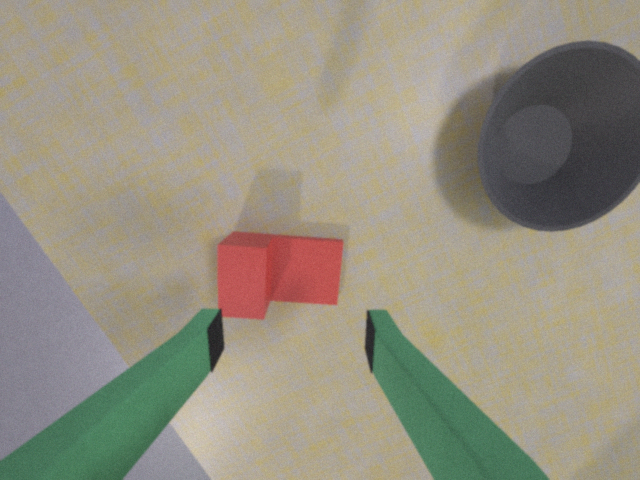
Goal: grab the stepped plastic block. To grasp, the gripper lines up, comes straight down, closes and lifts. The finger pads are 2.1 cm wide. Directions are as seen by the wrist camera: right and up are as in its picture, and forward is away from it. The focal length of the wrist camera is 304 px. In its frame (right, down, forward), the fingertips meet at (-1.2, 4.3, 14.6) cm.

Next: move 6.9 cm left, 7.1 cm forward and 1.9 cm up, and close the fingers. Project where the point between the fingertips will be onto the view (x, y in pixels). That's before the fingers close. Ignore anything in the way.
(206, 273)

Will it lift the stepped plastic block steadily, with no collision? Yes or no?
No

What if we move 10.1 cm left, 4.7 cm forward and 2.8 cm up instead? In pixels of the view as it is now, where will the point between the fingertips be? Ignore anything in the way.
(141, 262)

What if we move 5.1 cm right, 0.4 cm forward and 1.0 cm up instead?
(399, 306)
